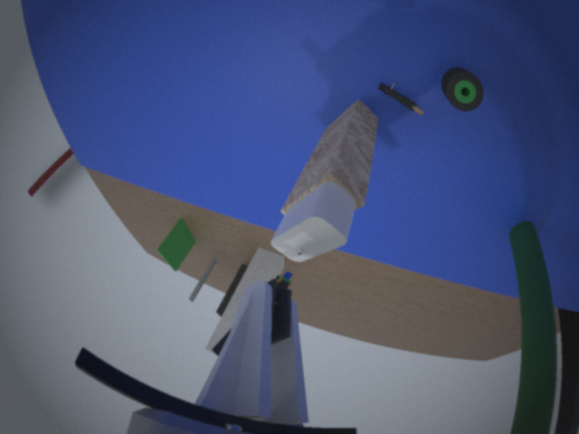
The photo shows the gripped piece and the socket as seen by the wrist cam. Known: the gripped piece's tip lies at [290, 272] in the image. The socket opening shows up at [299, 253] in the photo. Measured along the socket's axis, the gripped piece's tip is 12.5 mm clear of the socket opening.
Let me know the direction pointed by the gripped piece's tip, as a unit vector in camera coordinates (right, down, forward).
[0.59, -0.64, 0.49]
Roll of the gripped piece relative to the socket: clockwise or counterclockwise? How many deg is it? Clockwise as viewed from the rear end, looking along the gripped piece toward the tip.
Can't tell exactly from this view: probably between 45° clockwise and 15° counterclockwise. I'd look again from closer, or from another side.
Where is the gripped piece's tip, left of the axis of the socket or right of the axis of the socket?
left
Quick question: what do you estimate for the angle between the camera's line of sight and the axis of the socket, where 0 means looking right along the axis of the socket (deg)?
61
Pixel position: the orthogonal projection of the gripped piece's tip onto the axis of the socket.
[292, 271]
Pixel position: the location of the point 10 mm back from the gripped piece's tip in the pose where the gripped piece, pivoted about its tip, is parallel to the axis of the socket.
[283, 288]
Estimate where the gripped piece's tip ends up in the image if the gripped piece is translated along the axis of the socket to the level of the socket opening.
[297, 254]
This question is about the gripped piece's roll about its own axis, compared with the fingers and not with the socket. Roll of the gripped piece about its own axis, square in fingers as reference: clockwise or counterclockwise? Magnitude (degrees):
Can't tell exactly from this view: probably between 45° clockwise and 15° counterclockwise. I'd look again from closer, or from another side.
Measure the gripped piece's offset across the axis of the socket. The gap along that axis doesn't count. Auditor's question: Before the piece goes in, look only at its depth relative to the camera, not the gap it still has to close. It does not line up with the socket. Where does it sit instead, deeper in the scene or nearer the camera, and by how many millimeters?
Deeper in the scene, 1.9 mm
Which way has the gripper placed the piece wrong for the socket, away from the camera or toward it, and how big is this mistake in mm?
Away from the camera, 1.9 mm.
